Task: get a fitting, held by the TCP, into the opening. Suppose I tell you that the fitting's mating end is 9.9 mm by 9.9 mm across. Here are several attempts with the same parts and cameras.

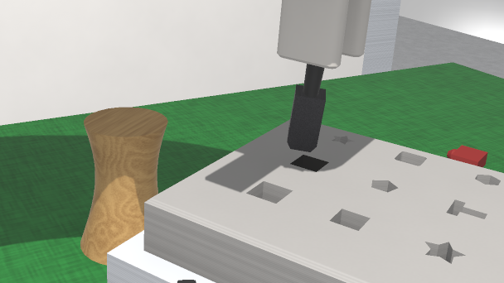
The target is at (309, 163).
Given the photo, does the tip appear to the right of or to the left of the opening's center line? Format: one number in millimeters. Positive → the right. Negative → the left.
-3.6
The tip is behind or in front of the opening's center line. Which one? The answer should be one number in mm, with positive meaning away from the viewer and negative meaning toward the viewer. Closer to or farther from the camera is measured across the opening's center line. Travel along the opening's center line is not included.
-5.0
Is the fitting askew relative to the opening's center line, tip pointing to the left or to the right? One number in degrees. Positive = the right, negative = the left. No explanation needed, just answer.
-5
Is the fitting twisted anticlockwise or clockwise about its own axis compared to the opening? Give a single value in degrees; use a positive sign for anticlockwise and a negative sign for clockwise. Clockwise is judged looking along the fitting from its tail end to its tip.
27
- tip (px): (300, 146)
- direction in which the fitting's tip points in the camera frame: [-0.13, 0.92, 0.38]

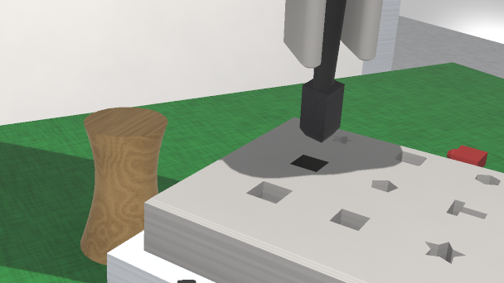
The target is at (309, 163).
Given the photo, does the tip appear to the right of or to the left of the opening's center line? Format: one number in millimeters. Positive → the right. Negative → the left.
2.3
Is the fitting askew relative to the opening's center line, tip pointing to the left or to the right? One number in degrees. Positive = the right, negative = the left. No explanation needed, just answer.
1
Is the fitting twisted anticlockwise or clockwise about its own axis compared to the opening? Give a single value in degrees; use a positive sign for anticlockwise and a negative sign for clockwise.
-9
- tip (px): (319, 134)
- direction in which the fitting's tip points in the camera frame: [-0.01, 0.86, 0.51]

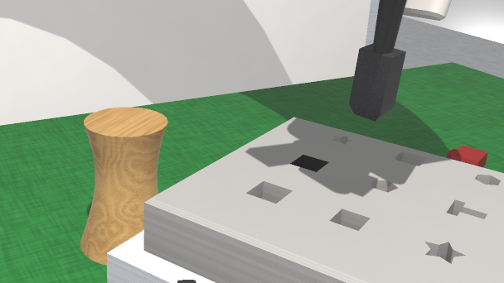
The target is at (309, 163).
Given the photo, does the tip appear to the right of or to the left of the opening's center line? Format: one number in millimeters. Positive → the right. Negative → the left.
17.0
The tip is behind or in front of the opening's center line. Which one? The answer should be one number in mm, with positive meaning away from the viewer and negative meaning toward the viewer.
-24.9
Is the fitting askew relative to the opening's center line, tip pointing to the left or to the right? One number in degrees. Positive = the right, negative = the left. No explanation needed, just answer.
-4
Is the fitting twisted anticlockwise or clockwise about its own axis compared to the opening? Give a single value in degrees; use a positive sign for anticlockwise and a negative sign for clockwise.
-4
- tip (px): (369, 114)
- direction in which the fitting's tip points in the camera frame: [-0.11, 0.93, 0.36]

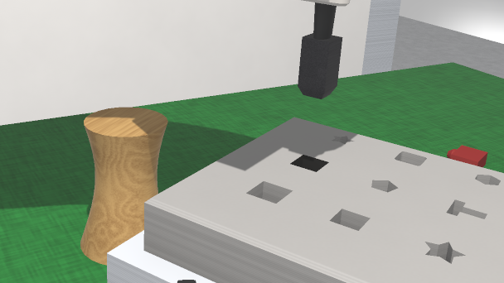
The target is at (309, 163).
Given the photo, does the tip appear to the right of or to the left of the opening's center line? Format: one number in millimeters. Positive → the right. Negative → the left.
0.0
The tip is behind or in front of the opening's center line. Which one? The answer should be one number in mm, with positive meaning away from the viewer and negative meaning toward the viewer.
0.0
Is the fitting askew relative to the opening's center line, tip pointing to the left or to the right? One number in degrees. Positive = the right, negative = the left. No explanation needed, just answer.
0
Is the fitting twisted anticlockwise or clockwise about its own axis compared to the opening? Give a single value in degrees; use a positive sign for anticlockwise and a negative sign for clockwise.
0
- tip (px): (316, 94)
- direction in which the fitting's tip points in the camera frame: [-0.06, 0.95, 0.32]

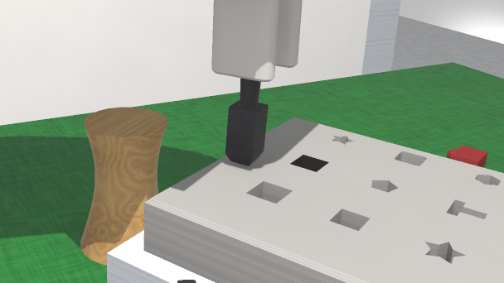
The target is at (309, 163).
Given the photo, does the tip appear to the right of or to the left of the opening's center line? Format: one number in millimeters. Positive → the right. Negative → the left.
-22.6
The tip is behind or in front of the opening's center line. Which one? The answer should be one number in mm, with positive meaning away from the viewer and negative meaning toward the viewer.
-6.0
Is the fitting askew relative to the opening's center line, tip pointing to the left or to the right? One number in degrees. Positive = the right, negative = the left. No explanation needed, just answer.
-1
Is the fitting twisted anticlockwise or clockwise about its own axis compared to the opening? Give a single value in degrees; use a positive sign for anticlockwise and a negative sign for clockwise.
7
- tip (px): (244, 160)
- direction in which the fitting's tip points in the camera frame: [-0.08, 0.94, 0.33]

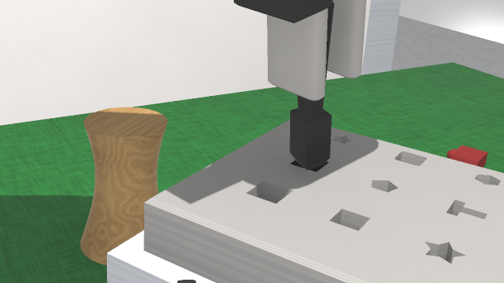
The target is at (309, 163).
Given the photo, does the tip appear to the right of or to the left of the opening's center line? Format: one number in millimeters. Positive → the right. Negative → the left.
0.0
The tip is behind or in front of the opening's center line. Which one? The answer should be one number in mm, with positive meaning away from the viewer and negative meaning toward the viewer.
-1.9
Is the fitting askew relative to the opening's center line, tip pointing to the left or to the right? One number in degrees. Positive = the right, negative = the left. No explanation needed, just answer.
4
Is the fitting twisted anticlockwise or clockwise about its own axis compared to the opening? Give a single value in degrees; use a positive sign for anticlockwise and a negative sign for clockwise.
-28
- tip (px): (309, 162)
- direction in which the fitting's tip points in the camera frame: [0.03, 0.88, 0.48]
